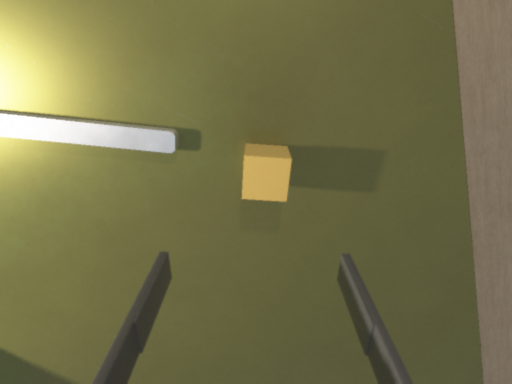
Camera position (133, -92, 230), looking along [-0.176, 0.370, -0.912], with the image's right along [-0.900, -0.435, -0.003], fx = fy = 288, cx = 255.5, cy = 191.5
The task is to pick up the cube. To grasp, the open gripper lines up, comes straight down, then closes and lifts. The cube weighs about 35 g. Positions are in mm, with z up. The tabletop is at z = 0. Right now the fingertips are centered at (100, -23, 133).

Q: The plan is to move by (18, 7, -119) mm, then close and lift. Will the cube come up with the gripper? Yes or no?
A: No

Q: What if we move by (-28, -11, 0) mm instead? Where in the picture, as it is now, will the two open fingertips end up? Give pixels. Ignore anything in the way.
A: (243, 269) and (410, 271)

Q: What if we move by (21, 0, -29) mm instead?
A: (145, 212) and (287, 213)

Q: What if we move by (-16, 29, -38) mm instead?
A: (198, 268) and (318, 269)

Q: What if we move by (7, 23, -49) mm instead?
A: (169, 236) and (287, 237)

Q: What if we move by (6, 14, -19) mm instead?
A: (161, 256) and (304, 257)

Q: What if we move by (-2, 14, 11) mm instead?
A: (155, 309) and (331, 310)
